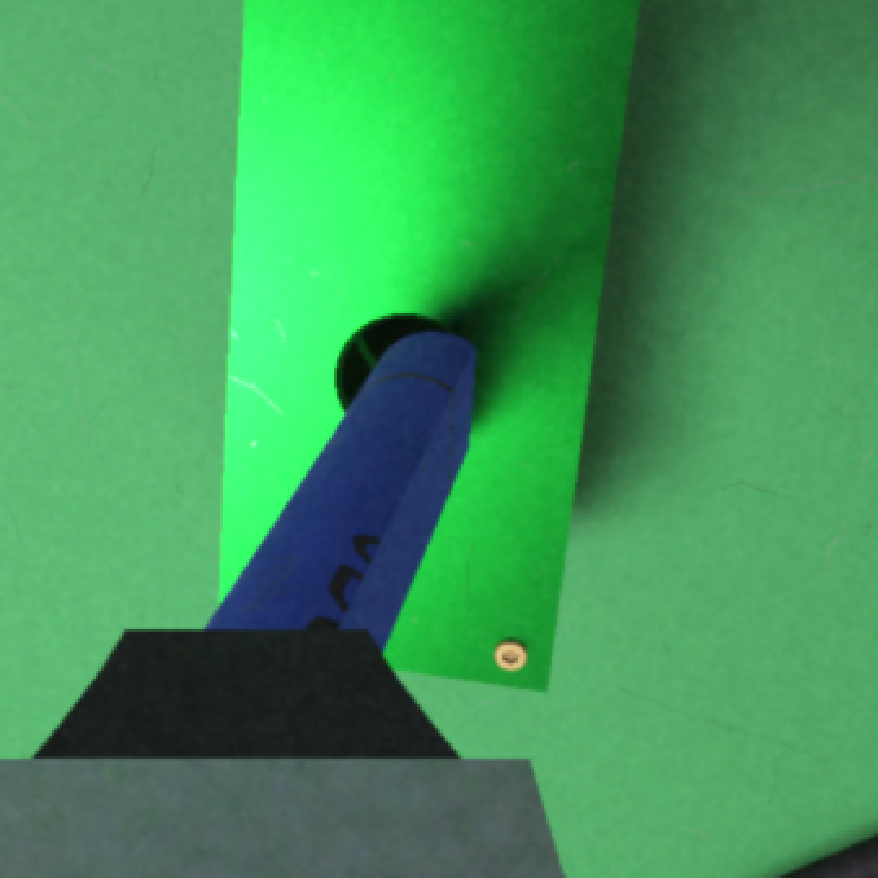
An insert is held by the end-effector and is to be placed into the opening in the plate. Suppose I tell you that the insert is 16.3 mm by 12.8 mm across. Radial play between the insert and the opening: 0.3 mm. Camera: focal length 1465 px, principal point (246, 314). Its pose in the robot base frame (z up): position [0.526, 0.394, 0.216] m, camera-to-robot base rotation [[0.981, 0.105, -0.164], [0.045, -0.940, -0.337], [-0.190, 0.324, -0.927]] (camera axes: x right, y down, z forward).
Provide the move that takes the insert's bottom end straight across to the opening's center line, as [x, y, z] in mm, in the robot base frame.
[-4.0, 0.1, 0.0]

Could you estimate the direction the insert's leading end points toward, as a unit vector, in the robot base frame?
[0.11, -0.01, -0.99]

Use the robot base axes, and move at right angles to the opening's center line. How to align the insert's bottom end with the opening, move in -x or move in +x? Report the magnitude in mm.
4.0 mm -x

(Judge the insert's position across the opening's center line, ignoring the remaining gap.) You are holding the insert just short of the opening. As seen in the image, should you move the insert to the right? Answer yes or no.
No

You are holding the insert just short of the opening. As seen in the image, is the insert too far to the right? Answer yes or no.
Yes

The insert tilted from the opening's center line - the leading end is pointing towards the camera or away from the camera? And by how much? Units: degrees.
0°

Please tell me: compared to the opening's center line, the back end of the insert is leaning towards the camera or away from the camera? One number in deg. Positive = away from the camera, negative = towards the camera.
0
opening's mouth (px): (406, 381)
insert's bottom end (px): (436, 393)
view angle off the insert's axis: 23°
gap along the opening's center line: 2.5 mm
